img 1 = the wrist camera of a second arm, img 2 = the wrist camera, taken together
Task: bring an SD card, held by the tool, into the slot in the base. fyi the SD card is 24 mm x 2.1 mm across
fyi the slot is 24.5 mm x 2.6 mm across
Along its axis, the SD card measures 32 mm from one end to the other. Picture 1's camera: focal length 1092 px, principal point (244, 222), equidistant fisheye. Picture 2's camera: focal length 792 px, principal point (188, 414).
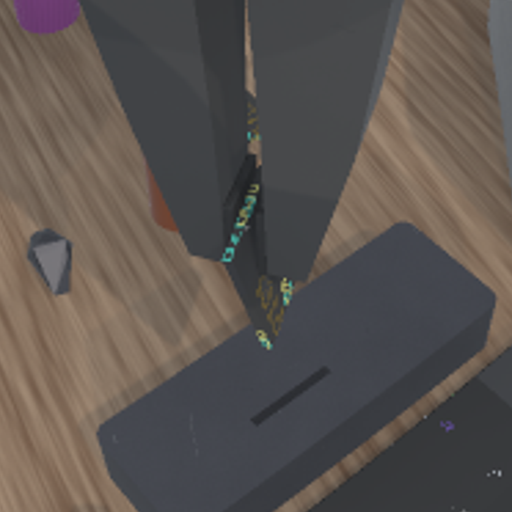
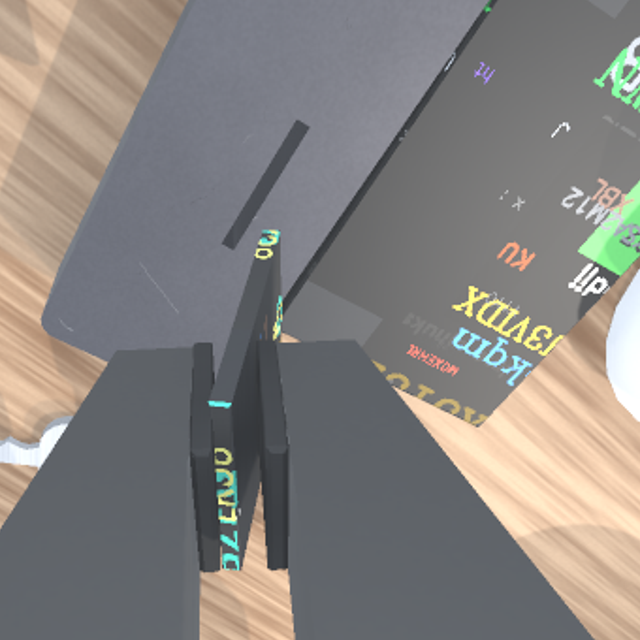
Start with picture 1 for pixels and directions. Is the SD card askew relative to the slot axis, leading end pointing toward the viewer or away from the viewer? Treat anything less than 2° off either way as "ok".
ok
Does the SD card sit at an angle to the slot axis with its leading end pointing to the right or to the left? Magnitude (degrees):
right, 13°
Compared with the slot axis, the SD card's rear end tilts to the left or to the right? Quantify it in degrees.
left, 13°
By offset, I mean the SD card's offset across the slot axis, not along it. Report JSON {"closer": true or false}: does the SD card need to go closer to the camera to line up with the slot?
{"closer": false}
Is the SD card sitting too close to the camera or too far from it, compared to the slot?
Too close
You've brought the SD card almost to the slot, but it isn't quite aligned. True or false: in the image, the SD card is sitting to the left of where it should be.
True
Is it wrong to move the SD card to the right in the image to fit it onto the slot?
No
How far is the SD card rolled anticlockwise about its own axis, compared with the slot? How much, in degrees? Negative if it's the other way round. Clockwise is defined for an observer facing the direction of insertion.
32
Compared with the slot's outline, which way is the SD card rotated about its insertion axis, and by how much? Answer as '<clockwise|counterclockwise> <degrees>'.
counterclockwise 32
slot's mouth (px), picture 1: (291, 395)
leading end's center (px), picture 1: (284, 301)
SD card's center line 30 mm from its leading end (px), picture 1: (248, 216)
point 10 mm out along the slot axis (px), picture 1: (291, 373)
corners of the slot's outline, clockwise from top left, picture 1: (249, 419), (324, 365), (331, 371), (256, 426)
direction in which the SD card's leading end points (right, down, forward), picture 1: [0.26, 0.61, 0.75]
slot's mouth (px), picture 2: (263, 188)
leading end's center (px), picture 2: (273, 313)
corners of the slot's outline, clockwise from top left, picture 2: (296, 119), (310, 127), (233, 250), (221, 243)
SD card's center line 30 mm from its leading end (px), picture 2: (229, 481)
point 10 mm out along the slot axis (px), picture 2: (266, 210)
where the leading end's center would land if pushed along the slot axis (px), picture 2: (258, 196)
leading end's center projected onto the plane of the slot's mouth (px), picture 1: (286, 399)
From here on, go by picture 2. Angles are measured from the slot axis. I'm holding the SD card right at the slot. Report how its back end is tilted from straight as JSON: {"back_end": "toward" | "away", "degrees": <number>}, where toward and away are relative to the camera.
{"back_end": "away", "degrees": 4}
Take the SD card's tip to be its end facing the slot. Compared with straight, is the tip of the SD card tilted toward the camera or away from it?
The tip is tilted 4° toward the camera.
